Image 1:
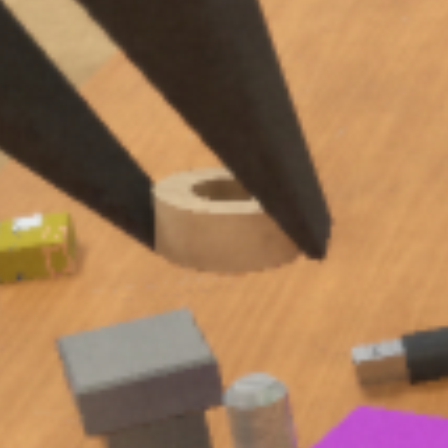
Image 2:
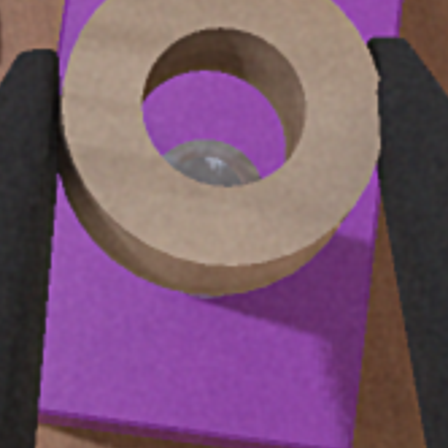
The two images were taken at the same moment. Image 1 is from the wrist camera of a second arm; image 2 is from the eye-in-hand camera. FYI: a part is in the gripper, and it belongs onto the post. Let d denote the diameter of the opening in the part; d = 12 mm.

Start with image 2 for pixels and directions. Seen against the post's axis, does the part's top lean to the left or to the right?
right
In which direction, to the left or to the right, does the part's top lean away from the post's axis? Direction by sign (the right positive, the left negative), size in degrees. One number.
7.2
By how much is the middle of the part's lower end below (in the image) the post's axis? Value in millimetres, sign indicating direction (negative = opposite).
-0.1
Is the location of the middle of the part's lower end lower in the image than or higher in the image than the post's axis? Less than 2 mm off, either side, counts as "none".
none
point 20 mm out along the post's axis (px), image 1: (231, 272)
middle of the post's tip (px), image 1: (253, 382)
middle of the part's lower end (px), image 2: (208, 145)
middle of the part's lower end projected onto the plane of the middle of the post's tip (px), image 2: (209, 195)
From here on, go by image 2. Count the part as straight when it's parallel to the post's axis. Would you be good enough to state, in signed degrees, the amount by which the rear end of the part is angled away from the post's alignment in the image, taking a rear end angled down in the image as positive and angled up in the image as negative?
-6.4°
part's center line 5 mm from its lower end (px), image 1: (229, 219)
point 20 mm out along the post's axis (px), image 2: (202, 155)
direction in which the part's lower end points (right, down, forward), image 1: [-0.05, 0.88, 0.47]
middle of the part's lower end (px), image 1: (229, 249)
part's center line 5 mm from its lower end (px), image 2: (216, 126)
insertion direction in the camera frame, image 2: [0.00, 0.23, 0.97]
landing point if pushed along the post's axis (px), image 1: (255, 382)
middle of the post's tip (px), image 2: (204, 195)
